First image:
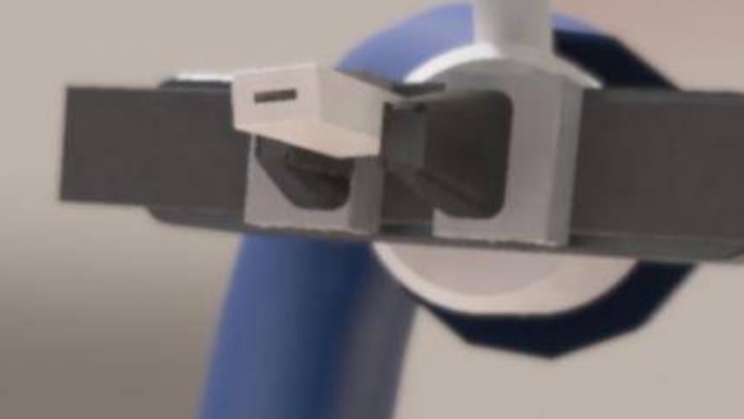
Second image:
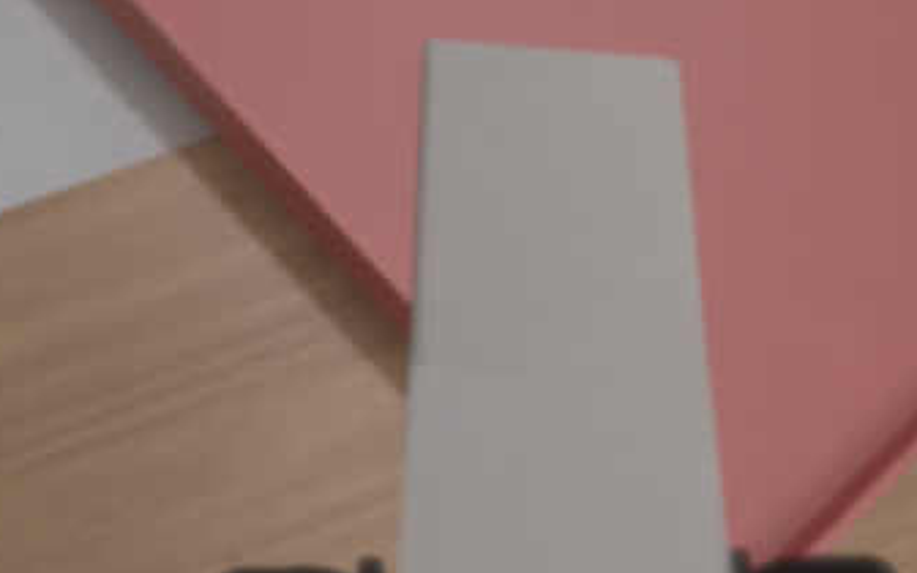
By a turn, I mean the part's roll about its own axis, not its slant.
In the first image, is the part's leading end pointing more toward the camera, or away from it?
toward
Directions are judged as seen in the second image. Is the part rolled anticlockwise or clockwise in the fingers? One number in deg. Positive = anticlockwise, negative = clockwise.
-7
